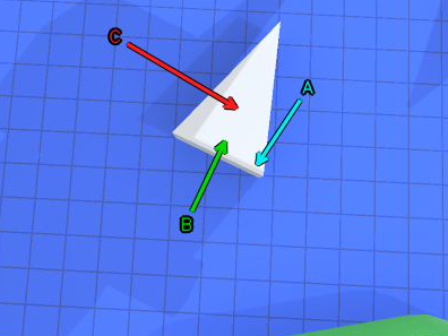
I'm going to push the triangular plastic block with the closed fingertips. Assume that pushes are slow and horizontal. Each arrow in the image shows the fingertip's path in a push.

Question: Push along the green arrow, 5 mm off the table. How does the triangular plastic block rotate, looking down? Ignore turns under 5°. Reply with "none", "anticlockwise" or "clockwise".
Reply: none
